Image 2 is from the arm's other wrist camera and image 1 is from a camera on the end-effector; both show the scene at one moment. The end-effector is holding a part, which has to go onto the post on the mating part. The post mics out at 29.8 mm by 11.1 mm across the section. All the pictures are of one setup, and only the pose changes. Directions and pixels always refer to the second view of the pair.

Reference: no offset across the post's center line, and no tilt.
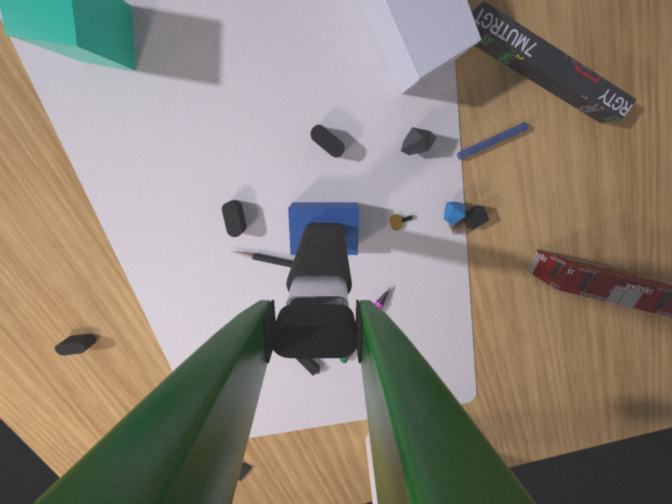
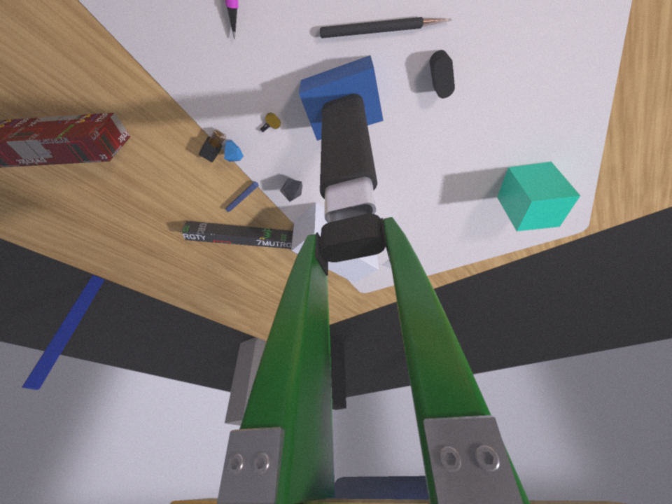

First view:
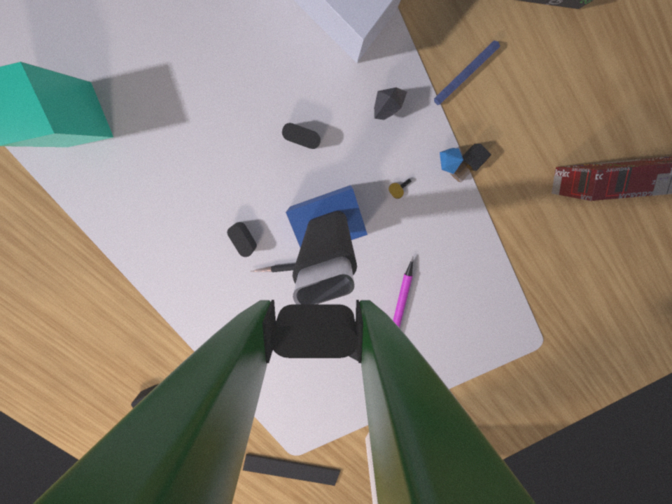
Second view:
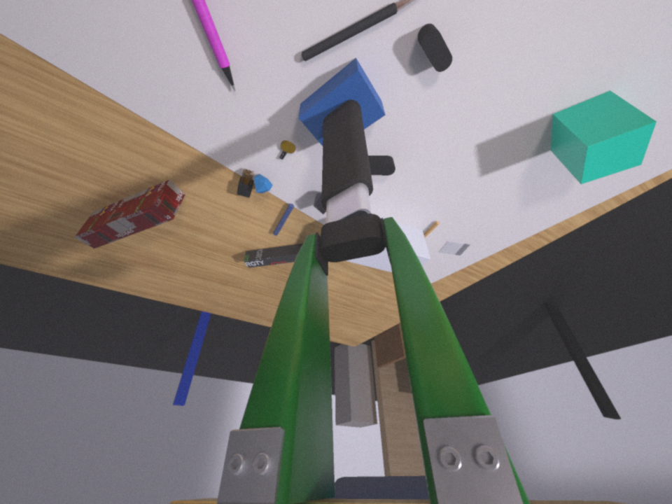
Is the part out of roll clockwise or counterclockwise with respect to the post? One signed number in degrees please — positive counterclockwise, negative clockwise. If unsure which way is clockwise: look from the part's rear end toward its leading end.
-19

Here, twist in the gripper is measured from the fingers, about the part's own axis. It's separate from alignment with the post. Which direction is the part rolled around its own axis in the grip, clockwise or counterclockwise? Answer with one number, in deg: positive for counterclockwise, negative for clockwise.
0

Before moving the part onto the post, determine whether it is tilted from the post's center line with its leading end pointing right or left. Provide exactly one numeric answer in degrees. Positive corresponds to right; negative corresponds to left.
0

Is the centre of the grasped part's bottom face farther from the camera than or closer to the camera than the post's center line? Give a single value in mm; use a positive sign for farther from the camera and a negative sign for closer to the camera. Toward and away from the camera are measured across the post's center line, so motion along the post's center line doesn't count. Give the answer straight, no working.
-8
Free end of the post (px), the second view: [348, 222]
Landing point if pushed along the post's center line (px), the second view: [349, 212]
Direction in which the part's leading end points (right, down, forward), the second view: [-0.01, -0.77, 0.63]
